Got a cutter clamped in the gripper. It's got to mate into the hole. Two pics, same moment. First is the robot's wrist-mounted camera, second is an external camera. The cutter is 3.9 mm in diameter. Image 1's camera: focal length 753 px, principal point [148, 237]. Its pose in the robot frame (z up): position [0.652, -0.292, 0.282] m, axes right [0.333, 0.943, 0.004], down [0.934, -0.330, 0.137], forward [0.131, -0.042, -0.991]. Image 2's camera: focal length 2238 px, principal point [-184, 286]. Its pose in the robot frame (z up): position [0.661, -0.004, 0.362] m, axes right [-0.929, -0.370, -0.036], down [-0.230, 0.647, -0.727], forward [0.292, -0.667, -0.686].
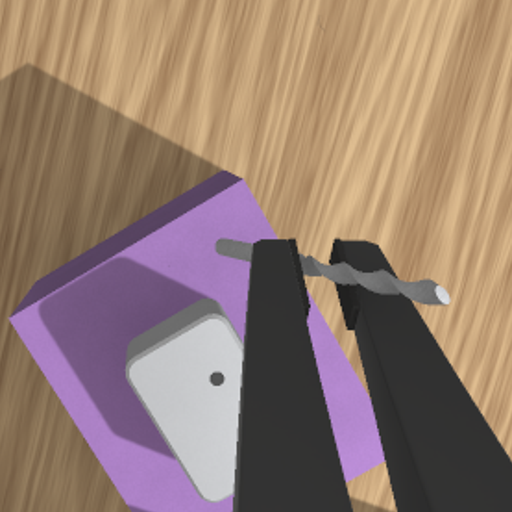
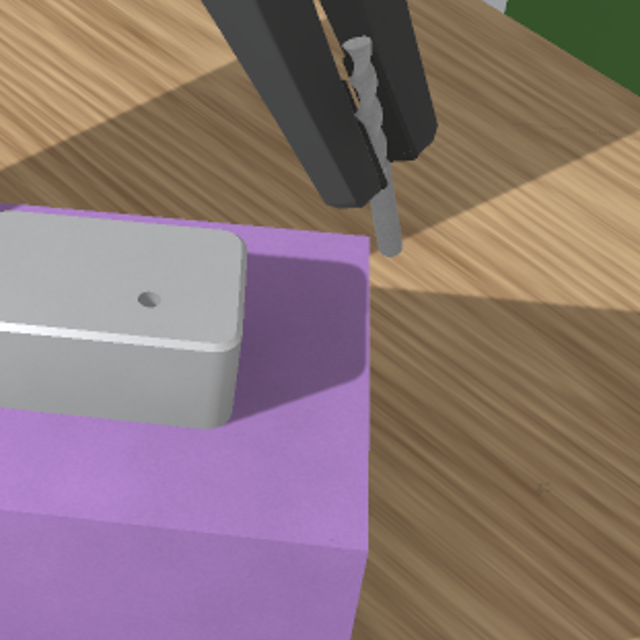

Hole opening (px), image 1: [217, 378]
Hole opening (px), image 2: [149, 299]
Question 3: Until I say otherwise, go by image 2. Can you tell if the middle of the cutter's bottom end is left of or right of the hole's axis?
Right
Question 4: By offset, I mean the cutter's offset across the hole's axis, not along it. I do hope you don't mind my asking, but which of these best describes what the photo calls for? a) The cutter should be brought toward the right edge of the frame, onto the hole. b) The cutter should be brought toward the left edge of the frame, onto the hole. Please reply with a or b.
b
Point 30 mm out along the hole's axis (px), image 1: [228, 419]
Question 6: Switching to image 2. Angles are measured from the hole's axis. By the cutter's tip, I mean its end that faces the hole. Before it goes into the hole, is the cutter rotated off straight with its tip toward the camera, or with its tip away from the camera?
It's rotated with its tip away from the camera.
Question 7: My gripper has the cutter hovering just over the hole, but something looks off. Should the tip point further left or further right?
Further left.
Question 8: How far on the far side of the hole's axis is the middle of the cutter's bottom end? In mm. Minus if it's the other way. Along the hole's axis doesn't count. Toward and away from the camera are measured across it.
-17.2
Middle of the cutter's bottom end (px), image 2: [390, 247]
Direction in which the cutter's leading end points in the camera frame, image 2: [0.29, 0.42, 0.86]
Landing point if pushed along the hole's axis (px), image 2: [361, 397]
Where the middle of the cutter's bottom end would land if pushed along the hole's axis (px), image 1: [208, 226]
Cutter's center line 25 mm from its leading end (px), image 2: [378, 175]
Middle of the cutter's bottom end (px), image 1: [221, 246]
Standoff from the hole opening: 35.2 mm
